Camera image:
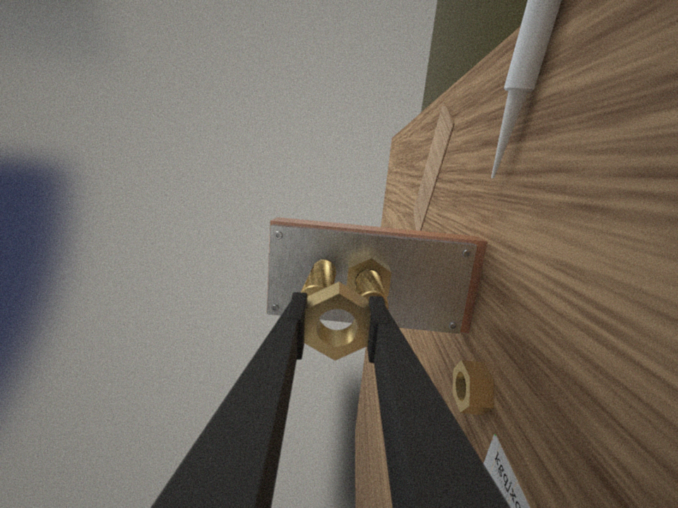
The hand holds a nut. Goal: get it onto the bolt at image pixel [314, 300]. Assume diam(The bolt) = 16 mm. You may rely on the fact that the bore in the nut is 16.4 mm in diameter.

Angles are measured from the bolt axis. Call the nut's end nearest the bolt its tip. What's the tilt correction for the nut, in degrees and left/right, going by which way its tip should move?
3° right
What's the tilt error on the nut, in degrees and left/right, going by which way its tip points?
3° left
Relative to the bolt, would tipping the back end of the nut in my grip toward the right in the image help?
No
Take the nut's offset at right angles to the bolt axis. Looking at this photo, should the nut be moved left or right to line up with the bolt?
It should be moved left.
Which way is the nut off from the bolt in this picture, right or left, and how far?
Right, 11.2 mm
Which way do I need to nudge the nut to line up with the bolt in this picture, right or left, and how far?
Left, 11.2 mm
